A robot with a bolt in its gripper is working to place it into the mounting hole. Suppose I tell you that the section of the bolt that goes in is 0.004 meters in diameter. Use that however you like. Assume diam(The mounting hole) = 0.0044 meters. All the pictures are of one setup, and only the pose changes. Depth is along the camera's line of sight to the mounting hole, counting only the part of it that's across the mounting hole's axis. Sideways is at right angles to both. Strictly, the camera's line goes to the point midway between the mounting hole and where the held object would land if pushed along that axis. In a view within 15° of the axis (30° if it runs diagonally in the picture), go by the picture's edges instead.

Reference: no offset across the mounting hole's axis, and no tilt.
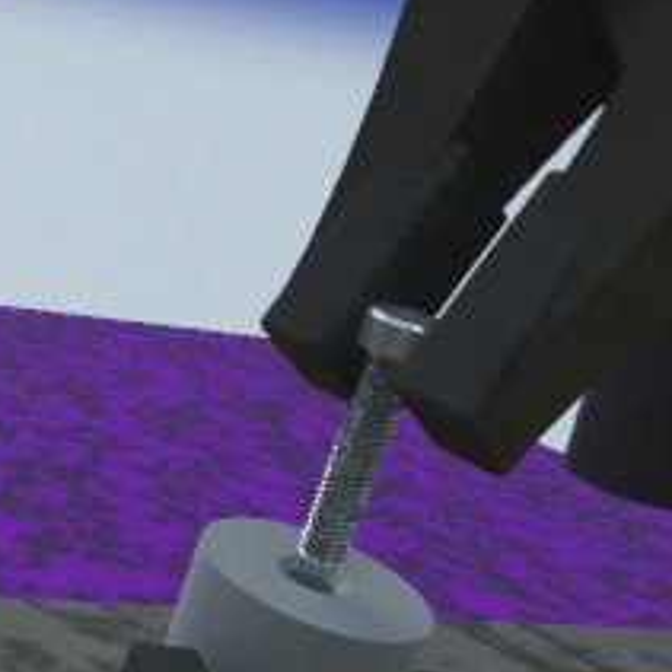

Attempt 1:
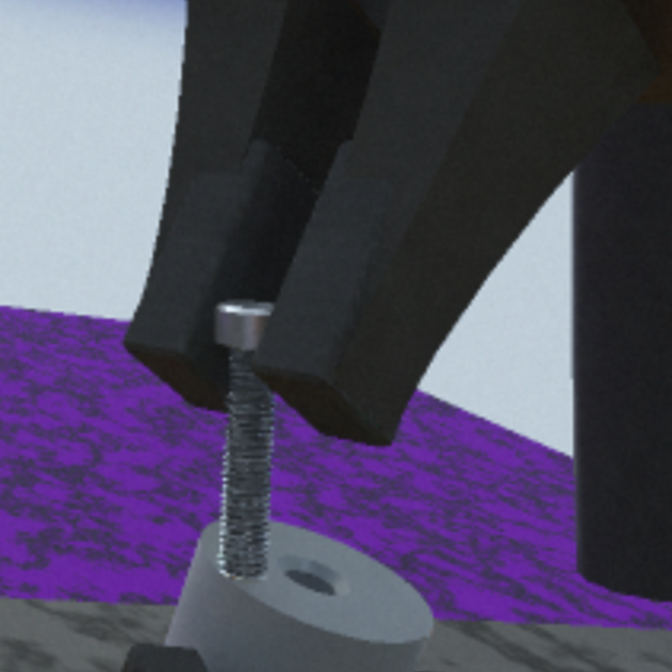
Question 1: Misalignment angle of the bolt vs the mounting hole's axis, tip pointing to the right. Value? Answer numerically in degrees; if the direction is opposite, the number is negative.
14
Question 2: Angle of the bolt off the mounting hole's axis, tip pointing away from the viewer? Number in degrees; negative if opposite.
-7
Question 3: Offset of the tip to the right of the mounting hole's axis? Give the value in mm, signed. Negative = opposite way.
-5
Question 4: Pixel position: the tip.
[242, 574]
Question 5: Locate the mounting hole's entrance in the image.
[313, 575]
